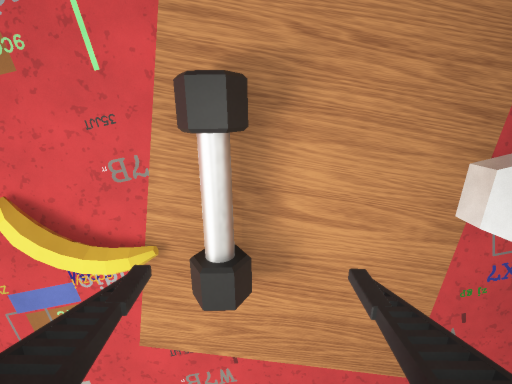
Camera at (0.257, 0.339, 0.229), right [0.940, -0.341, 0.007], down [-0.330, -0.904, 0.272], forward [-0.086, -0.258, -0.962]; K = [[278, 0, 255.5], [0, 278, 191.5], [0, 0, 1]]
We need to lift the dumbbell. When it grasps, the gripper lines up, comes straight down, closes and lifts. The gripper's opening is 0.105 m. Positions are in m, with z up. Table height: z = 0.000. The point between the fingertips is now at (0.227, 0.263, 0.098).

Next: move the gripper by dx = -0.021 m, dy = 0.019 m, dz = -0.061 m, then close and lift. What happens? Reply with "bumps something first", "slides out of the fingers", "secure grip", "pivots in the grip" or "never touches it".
never touches it
